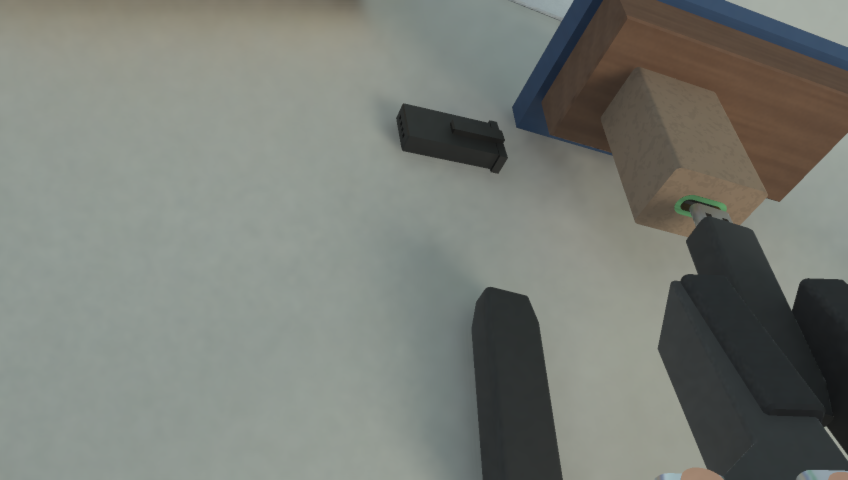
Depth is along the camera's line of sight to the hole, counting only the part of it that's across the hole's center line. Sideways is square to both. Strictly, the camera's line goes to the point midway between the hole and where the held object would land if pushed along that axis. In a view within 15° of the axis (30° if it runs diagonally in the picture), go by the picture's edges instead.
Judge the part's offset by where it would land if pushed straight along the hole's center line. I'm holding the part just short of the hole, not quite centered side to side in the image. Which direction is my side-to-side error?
Rightward.

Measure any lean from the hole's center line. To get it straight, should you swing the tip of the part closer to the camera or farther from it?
closer

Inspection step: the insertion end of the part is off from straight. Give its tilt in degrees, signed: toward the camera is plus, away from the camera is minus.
-7°

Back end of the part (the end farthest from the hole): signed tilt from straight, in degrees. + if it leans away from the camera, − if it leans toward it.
-7°

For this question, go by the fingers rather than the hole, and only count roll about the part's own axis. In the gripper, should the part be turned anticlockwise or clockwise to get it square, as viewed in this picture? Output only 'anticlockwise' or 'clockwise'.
anticlockwise
